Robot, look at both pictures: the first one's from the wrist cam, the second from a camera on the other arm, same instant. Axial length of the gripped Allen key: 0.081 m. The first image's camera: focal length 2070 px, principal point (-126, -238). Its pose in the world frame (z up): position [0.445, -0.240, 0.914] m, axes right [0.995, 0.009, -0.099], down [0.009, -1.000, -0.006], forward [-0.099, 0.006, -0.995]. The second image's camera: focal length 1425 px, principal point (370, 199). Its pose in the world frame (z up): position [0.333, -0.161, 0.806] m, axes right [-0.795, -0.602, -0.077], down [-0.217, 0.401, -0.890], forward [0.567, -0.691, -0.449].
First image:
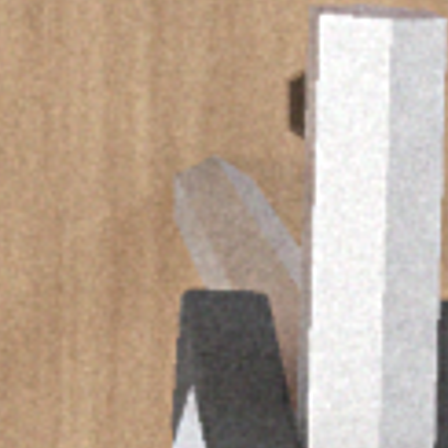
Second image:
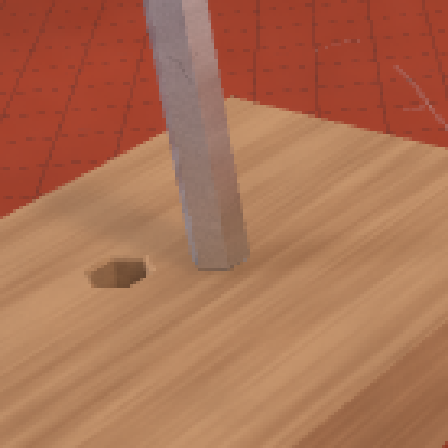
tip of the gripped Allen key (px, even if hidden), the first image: (212, 197)
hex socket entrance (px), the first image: (329, 108)
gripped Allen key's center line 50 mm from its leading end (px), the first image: (293, 341)
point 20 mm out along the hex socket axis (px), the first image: (357, 145)
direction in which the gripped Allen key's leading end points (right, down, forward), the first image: [0.05, 0.00, 1.00]
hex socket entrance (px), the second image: (119, 270)
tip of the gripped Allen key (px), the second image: (221, 260)
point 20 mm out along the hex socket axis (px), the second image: (95, 137)
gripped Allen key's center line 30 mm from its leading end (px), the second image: (183, 52)
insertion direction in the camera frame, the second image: [0.08, 0.89, 0.45]
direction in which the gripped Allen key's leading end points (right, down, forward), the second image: [0.12, 0.90, 0.42]
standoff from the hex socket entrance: 0.3 mm
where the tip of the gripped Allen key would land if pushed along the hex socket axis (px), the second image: (221, 262)
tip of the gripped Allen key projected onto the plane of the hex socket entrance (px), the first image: (211, 196)
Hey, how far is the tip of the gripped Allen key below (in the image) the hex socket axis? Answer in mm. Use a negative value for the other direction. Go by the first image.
8.6
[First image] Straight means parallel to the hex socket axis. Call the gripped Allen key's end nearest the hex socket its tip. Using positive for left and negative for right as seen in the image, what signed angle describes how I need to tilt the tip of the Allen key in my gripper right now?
-3.0°
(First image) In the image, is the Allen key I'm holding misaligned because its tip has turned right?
No
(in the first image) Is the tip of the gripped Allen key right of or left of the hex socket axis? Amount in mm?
left, 11.2 mm
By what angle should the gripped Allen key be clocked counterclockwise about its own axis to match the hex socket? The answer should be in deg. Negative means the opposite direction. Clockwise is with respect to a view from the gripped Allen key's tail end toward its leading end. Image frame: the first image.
1.2
